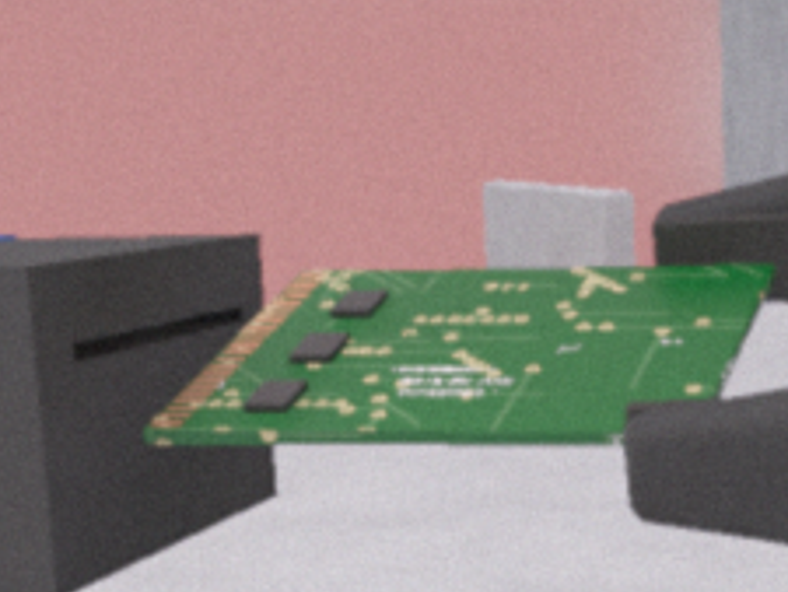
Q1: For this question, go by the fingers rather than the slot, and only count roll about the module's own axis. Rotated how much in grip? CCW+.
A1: -2°

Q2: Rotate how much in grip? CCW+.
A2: +2°

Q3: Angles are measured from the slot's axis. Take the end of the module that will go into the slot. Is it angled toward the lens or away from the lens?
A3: Away from the lens

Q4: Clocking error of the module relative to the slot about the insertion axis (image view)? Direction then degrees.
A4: CCW 16 deg

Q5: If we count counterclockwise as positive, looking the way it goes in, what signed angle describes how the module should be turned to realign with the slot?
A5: -16°

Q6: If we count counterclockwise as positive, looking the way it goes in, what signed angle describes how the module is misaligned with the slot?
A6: 16°

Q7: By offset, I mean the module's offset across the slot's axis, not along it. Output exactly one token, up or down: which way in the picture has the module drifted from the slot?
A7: down

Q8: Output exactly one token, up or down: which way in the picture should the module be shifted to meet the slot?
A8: up

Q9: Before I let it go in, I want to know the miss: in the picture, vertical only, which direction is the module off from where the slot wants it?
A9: Down
